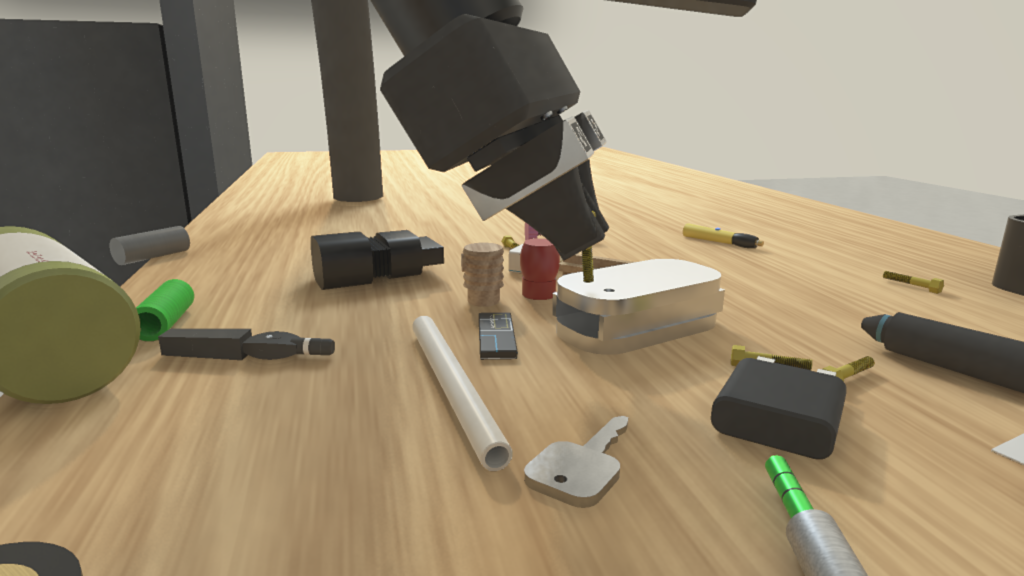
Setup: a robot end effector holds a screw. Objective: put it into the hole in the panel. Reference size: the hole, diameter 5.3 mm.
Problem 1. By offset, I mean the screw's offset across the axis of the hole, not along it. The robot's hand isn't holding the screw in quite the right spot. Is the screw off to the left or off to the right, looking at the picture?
It's off to the left.
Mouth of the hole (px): [609, 290]

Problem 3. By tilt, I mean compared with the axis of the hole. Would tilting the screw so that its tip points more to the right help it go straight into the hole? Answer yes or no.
no
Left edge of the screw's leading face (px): [583, 281]
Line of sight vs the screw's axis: 71.0°
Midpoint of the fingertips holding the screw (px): [587, 244]
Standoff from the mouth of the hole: 4.1 mm
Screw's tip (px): [588, 281]
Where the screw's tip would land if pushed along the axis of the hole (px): [588, 290]
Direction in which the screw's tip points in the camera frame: [0.09, 0.94, 0.33]
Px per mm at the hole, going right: 2.3
